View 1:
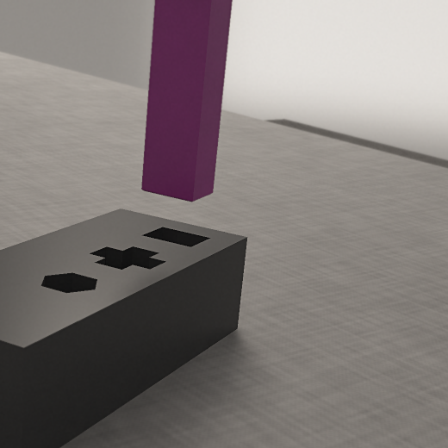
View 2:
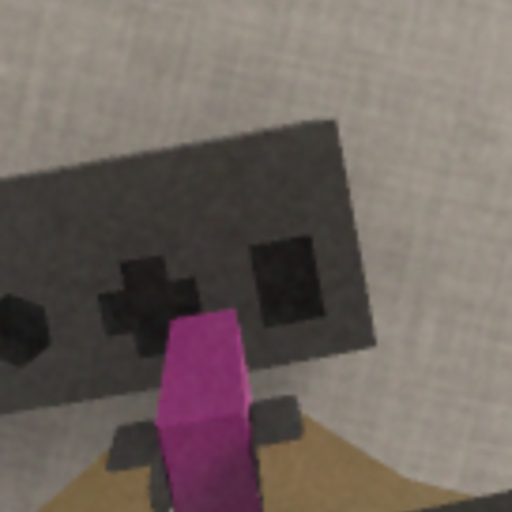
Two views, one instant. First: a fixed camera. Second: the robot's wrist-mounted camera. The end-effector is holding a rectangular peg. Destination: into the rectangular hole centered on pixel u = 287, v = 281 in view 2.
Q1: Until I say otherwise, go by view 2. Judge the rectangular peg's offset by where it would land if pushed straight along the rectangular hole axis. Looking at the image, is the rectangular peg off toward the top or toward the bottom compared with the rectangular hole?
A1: It's off toward the bottom of the image.

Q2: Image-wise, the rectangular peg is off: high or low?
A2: Low

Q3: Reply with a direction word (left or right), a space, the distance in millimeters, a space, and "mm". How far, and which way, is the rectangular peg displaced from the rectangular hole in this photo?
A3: left 13.6 mm
